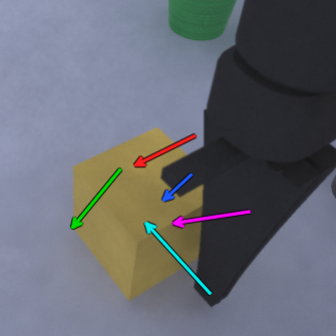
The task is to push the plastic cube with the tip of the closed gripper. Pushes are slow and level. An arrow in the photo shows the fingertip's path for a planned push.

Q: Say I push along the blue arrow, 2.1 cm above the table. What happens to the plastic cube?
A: It slides along with almost no turn.
